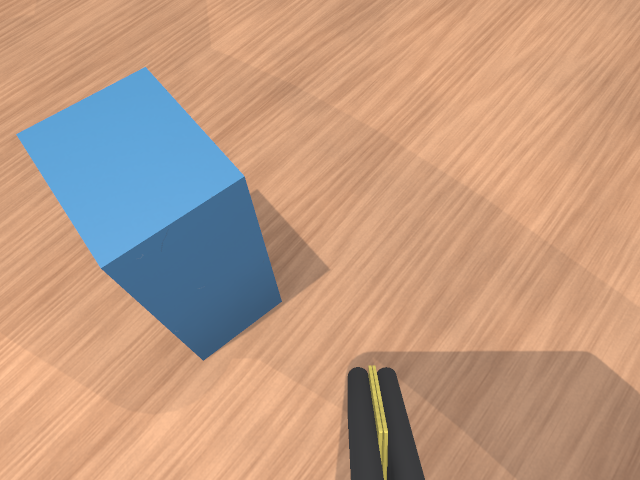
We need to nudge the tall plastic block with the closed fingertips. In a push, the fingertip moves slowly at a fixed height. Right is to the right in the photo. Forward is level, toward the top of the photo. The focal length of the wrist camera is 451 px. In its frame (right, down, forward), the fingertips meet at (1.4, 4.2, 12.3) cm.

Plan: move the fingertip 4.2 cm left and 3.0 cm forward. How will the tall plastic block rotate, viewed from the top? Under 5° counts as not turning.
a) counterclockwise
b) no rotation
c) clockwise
b

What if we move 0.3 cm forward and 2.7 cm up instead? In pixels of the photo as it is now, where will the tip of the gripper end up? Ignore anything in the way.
(379, 359)
